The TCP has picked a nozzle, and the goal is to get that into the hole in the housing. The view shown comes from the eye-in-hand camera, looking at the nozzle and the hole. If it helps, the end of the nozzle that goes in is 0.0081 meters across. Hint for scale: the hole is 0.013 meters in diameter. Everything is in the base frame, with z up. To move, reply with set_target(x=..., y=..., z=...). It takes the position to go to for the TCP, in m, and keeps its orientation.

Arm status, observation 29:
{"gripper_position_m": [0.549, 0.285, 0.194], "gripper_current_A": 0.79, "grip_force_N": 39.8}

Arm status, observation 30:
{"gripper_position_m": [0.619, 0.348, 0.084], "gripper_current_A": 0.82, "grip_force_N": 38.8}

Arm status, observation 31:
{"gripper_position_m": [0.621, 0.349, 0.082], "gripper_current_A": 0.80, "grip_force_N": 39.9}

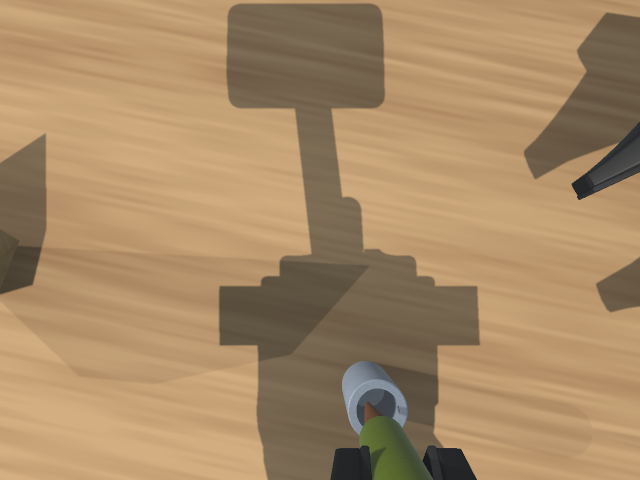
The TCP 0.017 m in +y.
set_target(x=0.621, y=0.366, z=0.082)

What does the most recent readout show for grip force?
39.9 N

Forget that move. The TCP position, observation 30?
[0.619, 0.348, 0.084]
